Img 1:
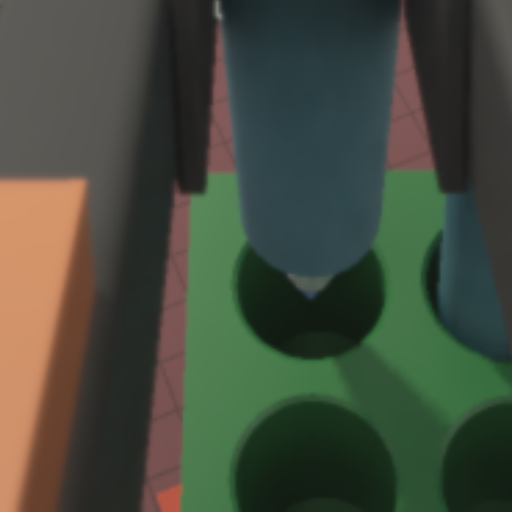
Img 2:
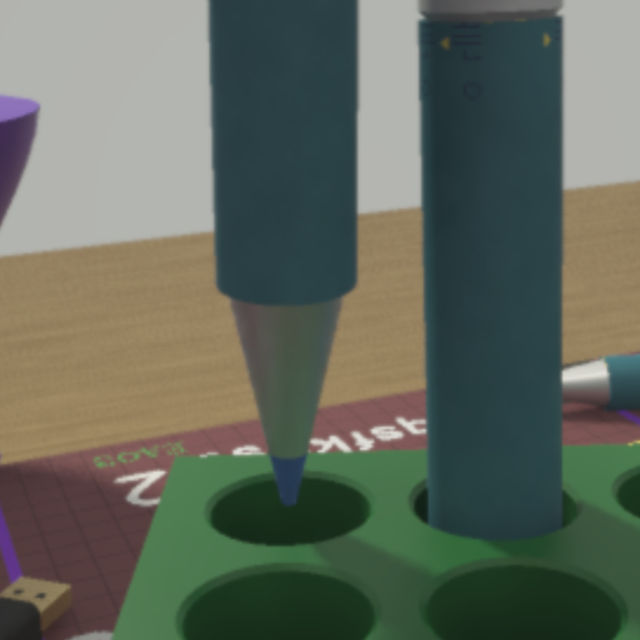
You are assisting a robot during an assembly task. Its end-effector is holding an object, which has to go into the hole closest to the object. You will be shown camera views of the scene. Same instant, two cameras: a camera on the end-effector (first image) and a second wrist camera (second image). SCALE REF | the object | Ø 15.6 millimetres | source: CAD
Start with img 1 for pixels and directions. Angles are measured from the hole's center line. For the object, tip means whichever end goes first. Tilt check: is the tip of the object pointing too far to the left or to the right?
left

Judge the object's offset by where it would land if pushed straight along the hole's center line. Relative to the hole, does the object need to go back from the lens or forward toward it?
Back from the lens, 2 mm.

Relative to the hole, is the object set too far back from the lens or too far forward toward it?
Too far forward toward the lens, 2 mm.

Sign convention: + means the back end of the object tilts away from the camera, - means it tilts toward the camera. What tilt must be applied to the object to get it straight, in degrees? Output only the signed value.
+4

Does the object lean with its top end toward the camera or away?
toward

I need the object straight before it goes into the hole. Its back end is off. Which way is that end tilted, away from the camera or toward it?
Toward the camera.
